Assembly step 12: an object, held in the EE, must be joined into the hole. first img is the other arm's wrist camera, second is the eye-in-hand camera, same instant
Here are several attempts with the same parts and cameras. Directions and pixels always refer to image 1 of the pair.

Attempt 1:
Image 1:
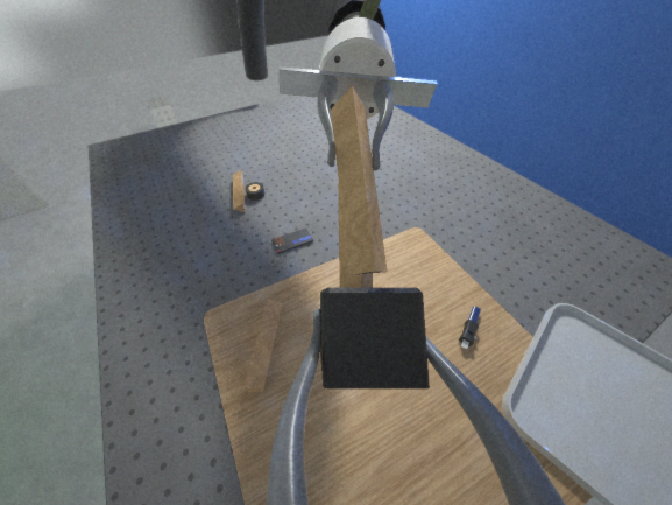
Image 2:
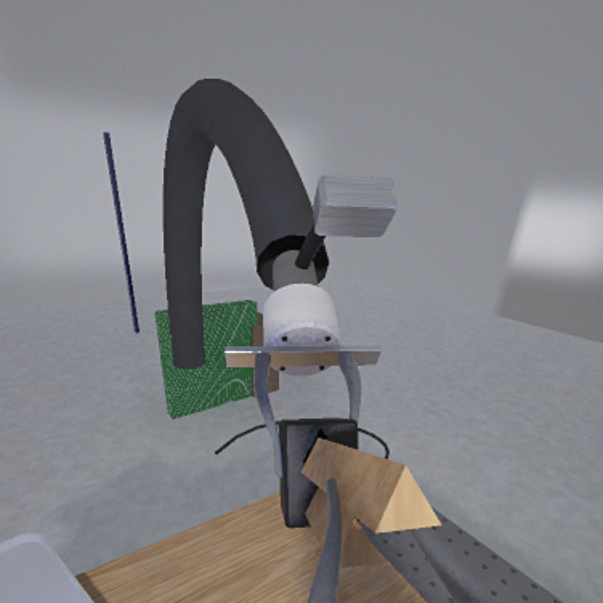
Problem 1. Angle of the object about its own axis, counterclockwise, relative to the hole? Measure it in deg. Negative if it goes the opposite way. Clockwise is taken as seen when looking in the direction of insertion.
0.3

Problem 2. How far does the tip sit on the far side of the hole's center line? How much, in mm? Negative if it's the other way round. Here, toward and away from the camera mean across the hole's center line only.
5.0

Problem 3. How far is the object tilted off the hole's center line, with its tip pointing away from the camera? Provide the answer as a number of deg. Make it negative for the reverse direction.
1.0

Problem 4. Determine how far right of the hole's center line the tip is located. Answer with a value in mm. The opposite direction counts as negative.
2.2

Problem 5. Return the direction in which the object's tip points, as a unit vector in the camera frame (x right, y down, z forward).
[0.09, 0.98, -0.17]

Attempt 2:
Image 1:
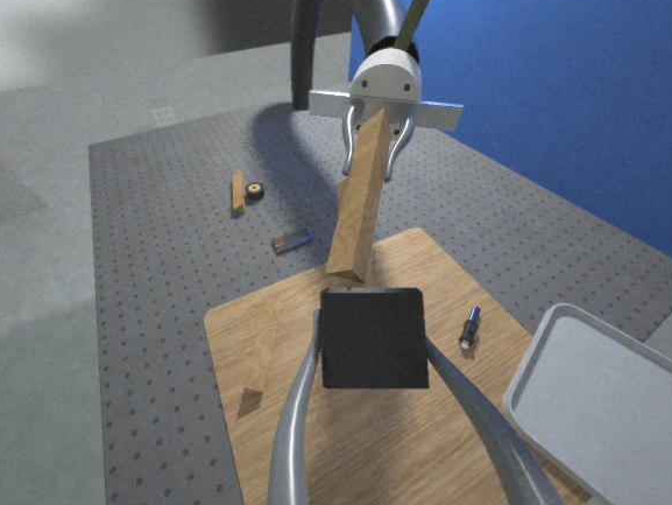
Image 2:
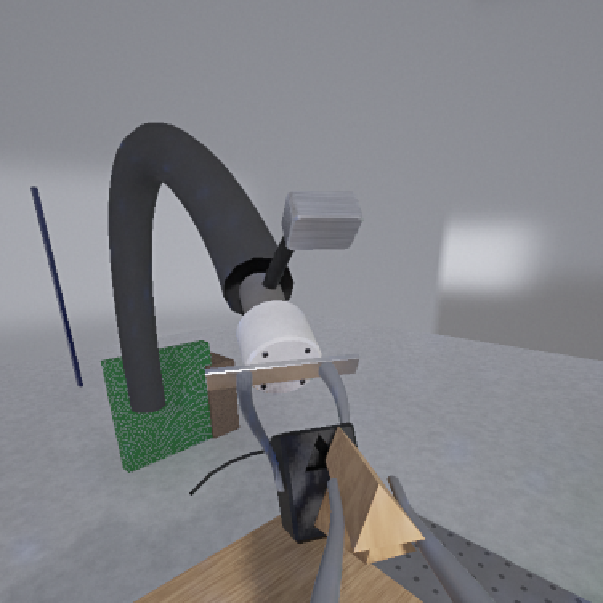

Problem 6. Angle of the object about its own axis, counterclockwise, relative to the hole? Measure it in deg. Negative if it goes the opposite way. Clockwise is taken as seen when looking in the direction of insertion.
2.4

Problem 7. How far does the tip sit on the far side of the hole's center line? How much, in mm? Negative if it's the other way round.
-5.9

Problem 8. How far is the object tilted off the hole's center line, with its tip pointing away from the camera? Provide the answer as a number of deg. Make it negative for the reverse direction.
-13.5

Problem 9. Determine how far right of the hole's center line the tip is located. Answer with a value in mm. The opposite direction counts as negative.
-10.3

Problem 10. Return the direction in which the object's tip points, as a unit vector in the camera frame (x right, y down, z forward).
[-0.24, 0.90, -0.36]

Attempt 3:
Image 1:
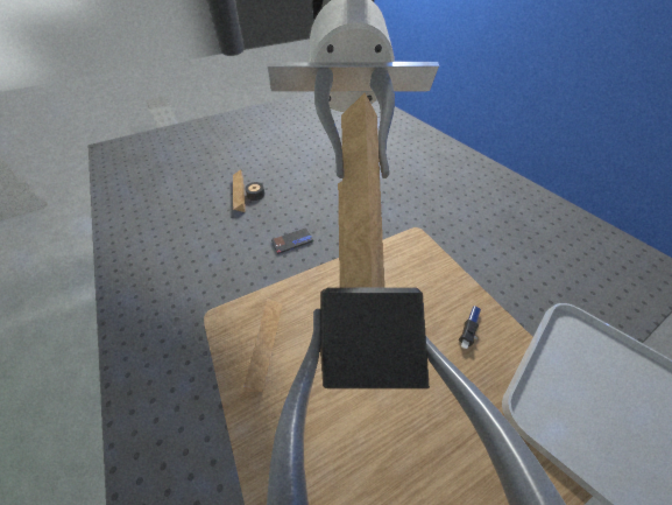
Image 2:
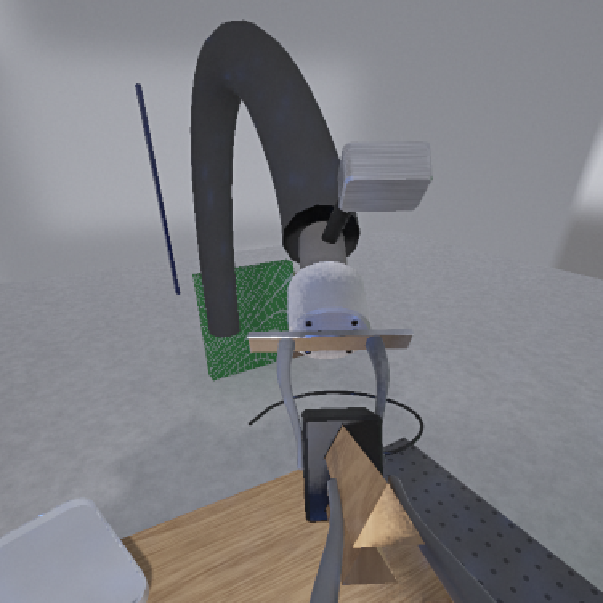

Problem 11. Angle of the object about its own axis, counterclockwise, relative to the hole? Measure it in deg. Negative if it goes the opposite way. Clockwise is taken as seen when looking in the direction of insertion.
0.0

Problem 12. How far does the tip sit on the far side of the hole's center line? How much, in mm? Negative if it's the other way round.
0.0

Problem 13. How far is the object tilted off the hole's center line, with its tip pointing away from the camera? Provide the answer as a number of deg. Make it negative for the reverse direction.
0.0

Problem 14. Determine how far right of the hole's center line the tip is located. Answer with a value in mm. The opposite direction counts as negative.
0.0

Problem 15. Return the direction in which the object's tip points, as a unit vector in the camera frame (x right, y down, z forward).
[0.00, 0.98, -0.18]

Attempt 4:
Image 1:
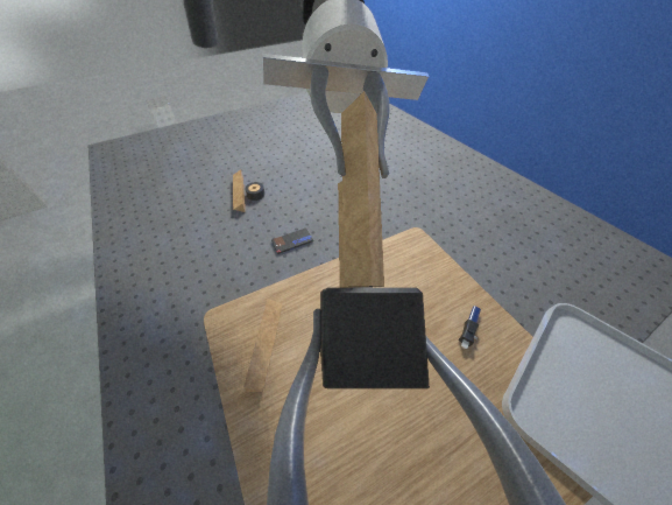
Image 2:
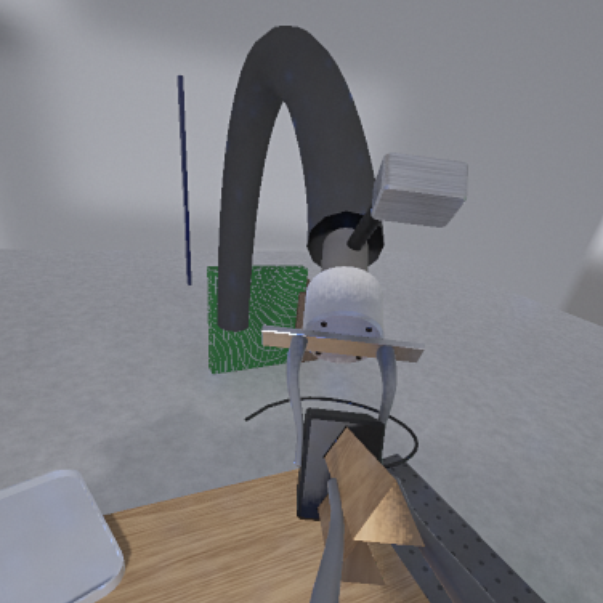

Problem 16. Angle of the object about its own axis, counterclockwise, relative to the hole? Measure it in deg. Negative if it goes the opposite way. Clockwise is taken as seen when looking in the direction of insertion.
0.0

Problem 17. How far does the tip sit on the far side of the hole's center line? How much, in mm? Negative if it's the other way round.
0.0

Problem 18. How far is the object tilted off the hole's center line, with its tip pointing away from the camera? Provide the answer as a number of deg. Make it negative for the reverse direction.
0.1

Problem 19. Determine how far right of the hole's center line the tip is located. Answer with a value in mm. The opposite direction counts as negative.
-0.2

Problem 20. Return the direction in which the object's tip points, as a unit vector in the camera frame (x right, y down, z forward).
[0.00, 0.98, -0.17]

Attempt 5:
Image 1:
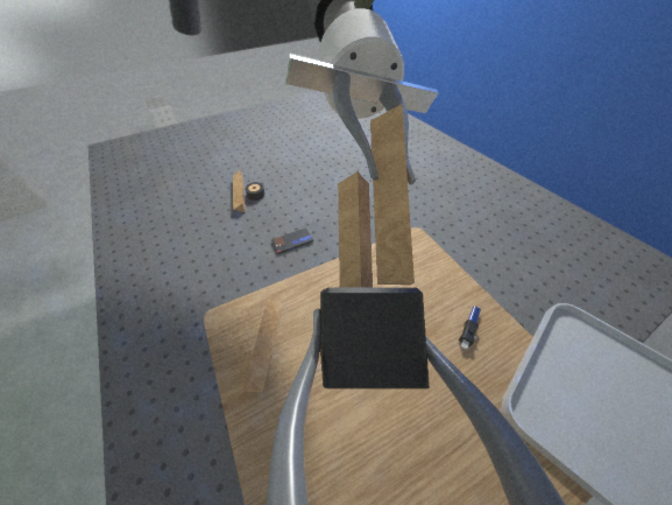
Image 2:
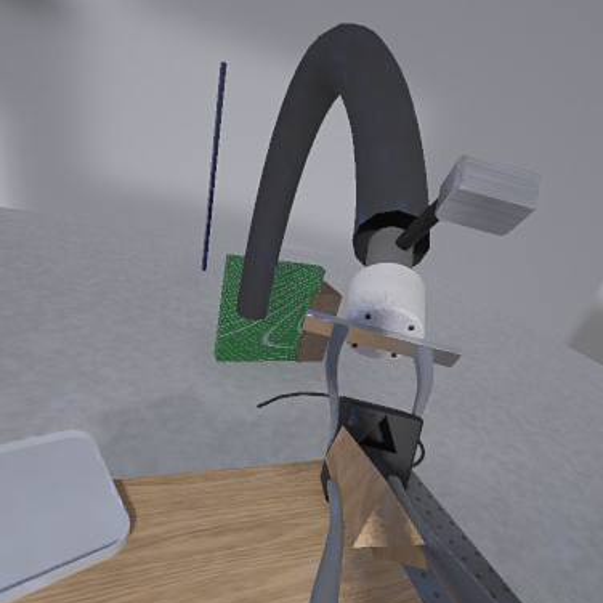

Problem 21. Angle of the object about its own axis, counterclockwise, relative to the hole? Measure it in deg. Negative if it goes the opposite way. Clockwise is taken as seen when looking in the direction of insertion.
15.6

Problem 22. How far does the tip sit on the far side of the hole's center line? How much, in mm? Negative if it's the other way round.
15.1

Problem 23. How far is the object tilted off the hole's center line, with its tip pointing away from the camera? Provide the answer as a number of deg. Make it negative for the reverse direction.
-1.0

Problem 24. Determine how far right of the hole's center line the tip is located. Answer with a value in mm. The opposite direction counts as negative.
18.1

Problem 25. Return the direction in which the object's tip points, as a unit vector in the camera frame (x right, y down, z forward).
[0.00, 0.98, -0.19]
